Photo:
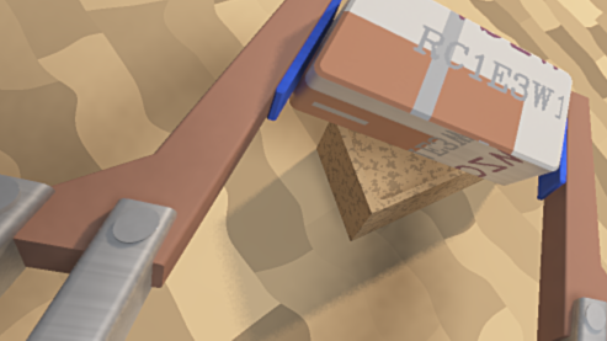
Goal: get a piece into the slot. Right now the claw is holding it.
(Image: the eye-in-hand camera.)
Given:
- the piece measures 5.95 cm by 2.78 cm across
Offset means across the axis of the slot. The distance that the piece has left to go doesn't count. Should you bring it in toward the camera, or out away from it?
Out away from it
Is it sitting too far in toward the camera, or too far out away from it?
Too far in toward the camera
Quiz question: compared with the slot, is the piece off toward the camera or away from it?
Toward it
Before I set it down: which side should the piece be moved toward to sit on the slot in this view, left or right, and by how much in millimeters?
Right, 9 millimeters
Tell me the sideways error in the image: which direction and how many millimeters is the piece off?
Left, 9 mm
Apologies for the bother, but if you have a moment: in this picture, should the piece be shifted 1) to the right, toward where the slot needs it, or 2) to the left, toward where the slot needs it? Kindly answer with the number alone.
1
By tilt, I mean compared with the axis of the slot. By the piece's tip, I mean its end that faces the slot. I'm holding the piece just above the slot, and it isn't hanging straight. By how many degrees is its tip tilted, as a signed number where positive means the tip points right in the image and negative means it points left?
-11°
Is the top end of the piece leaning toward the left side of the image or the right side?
Right side
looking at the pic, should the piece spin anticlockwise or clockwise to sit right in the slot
anticlockwise
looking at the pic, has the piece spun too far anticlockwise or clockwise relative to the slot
clockwise
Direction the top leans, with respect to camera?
Toward the camera.
